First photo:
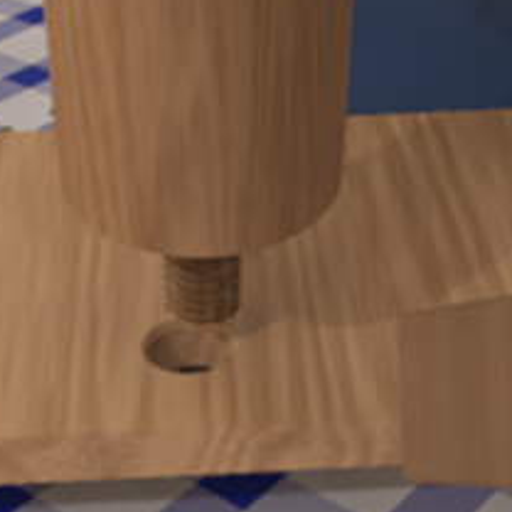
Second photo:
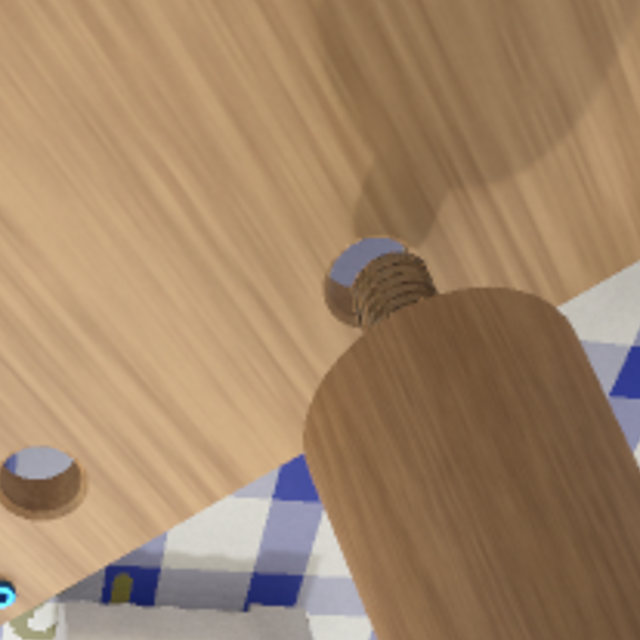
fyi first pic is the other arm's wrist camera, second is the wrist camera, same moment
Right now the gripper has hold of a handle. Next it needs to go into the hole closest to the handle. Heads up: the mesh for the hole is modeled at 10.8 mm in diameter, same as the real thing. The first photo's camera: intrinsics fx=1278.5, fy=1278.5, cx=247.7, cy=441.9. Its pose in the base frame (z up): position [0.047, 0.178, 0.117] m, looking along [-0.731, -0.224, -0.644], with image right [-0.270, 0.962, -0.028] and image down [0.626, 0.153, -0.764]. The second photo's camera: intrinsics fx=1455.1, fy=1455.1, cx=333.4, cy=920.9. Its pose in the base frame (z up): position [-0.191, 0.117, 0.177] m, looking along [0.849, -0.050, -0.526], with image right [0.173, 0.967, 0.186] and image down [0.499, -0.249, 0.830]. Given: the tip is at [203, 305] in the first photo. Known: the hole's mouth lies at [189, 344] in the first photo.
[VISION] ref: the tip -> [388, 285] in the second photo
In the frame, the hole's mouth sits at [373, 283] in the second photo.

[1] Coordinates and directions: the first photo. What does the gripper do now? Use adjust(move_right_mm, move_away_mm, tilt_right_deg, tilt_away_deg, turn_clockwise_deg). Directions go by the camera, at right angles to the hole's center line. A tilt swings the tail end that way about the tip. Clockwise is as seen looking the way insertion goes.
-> adjust(-2.0, -1.9, -2, 7, 0)
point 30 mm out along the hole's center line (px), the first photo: [174, 129]
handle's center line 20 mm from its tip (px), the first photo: [201, 174]
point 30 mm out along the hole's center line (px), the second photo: [428, 446]
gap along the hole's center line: 0.47 cm
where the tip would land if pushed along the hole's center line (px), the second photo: [380, 262]
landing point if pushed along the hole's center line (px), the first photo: [204, 335]
